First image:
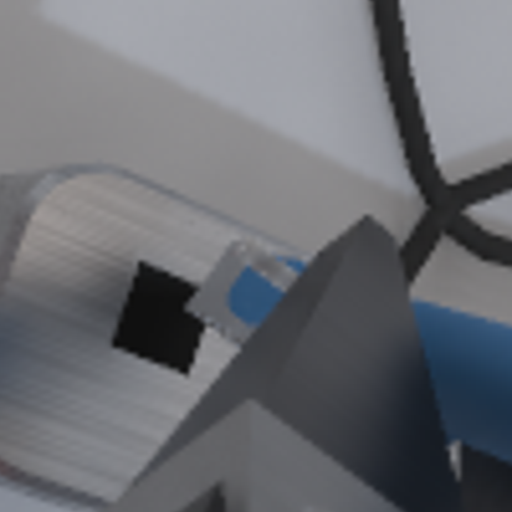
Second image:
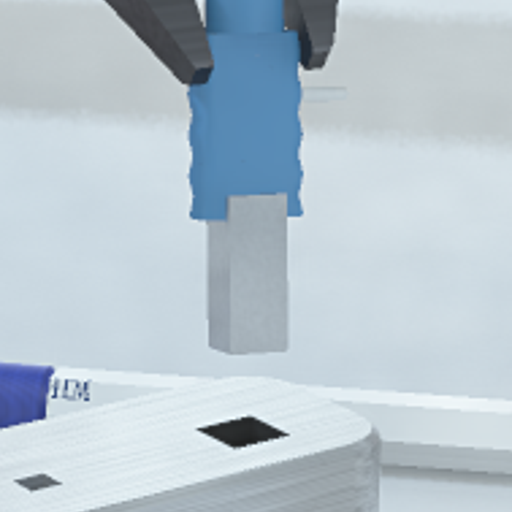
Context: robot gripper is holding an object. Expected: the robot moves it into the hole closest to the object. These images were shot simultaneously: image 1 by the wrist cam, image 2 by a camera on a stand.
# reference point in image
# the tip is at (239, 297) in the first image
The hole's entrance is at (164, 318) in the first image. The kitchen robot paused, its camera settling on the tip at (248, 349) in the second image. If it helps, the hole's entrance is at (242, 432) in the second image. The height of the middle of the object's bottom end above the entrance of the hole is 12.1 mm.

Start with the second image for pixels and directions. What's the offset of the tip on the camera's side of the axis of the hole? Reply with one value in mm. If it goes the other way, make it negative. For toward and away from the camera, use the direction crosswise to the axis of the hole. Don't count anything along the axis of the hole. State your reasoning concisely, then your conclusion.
The second image: tip at (248, 349), hole at (242, 432)
The first image: tip at (239, 297), hole at (164, 318)
Let g be the gap along the axis, d the offset away from the second image's camera, and s the offset to the right in the second image
s ≈ 0.6 mm
In the second image it looks 10.4 mm out along the axis: 0.94 g + 0.35 d = 10.4
In the first image it looks 6.8 mm out along the axis: 0.43 g - 0.75 d - 0.51 s = 6.8
Solving: g = 12.0 mm, d = -2.6 mm
Answer: 2.6

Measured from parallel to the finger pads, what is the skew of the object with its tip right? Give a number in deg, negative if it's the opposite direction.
-6

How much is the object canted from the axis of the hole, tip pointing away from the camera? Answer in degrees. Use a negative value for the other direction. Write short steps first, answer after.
If it were straight, the object would be seen about 71° from end-on
It's seen about 82° from end-on
Its rear end leans 82 - 71 = 11° farther from the camera, so its tip points closer to the camera
Answer: -11

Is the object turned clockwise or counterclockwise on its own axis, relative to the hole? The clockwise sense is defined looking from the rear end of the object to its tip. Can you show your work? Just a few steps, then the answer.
Across its tip, its midline runs from (219, 351) to (276, 347)
Matched to the hole, that would run from (222, 352) to (273, 346)
So it's rolled about 13° clockwise
Answer: Clockwise

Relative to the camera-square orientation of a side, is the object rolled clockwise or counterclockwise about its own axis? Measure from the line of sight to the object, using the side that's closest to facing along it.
Counterclockwise

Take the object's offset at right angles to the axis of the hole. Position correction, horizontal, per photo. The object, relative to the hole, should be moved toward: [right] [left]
Left

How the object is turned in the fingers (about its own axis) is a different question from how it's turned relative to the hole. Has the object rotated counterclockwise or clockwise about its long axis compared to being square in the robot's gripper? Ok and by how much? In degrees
1 deg counterclockwise

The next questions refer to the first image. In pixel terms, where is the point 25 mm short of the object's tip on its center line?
(339, 332)

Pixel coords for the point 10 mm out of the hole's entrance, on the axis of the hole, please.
(211, 319)

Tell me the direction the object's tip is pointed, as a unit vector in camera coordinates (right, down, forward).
[-0.48, -0.12, 0.87]

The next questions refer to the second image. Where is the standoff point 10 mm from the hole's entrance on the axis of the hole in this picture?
(243, 358)

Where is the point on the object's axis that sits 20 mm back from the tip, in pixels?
(246, 192)

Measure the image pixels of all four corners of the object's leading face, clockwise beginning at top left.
(208, 347), (265, 343), (288, 351), (230, 355)

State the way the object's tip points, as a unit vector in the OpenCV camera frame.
[0.00, 0.99, 0.13]

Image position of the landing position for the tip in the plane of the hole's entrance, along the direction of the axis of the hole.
(247, 439)

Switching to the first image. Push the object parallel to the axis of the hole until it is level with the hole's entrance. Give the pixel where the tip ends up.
(181, 298)
